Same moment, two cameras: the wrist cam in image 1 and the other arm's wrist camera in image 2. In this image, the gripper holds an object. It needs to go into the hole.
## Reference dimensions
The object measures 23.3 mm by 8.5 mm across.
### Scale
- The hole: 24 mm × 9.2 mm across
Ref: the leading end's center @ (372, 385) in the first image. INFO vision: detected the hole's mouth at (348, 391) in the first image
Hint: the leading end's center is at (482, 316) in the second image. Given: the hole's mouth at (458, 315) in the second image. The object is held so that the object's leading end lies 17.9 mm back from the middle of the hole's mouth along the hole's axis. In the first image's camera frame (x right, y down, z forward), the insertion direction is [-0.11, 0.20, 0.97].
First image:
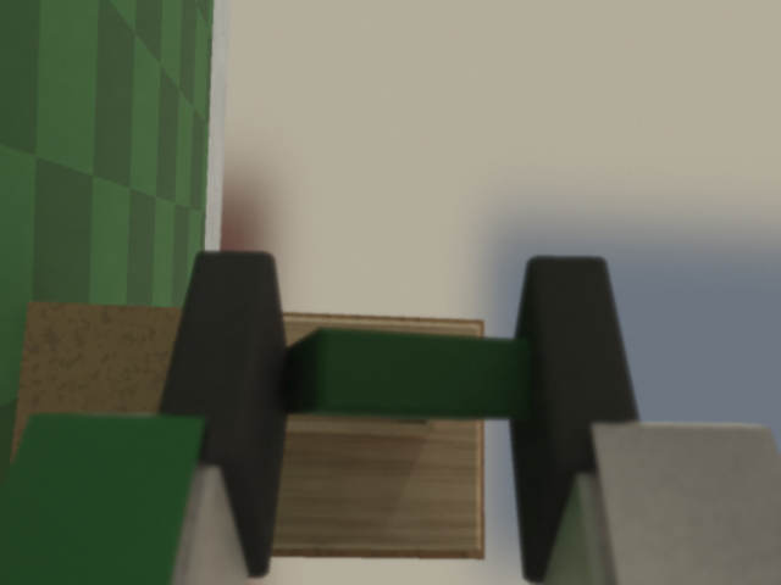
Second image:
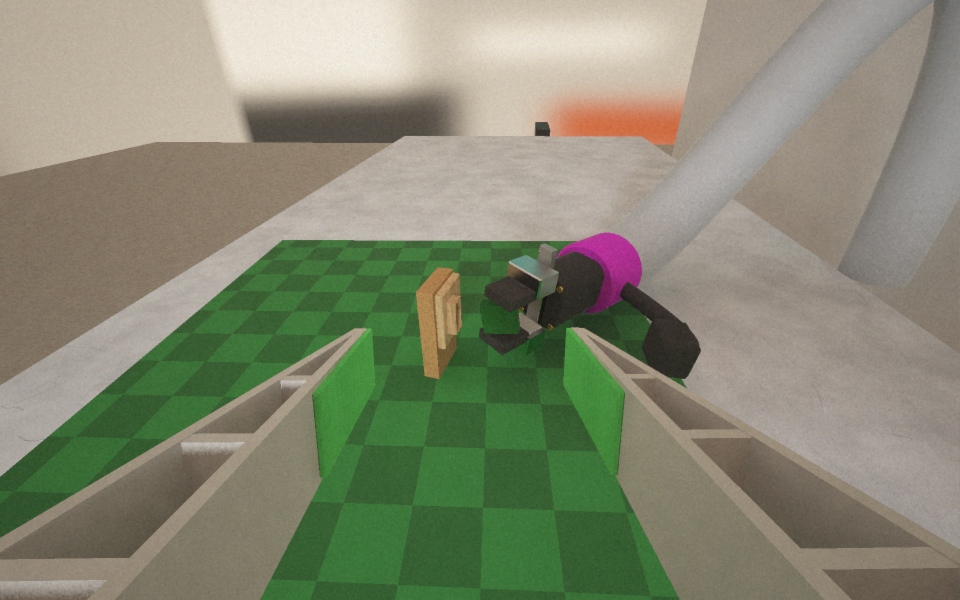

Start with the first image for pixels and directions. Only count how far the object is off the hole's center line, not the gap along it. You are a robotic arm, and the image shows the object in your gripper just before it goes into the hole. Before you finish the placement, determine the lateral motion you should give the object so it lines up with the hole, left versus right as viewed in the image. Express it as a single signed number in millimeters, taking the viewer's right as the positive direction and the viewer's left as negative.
-2.0 mm

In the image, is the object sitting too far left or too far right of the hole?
Right

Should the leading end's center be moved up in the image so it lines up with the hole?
yes

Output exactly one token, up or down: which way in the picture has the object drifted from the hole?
down

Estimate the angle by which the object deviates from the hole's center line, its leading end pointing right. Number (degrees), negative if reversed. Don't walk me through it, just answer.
-8

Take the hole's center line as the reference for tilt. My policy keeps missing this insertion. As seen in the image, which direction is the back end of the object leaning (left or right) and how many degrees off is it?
Right, 8 degrees

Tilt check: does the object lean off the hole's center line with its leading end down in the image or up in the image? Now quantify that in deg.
3° up

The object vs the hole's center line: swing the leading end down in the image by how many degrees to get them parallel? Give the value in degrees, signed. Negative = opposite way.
3

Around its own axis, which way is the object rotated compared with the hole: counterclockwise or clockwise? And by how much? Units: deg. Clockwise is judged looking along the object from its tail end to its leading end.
0°

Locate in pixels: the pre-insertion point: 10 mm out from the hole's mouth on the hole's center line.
(353, 384)

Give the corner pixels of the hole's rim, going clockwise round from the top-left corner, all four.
(270, 358), (427, 363), (426, 424), (266, 420)

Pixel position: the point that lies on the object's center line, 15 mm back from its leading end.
(403, 379)

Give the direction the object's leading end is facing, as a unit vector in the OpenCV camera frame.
[-0.26, 0.15, 0.96]

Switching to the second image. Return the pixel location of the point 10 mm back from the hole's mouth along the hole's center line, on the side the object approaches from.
(471, 317)

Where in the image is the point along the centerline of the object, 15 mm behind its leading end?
(503, 316)

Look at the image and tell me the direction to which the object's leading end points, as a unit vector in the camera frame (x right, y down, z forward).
[-0.95, 0.01, 0.30]

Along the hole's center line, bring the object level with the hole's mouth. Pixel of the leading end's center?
(459, 312)

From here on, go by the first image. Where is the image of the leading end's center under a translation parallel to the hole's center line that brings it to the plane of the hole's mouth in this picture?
(362, 396)
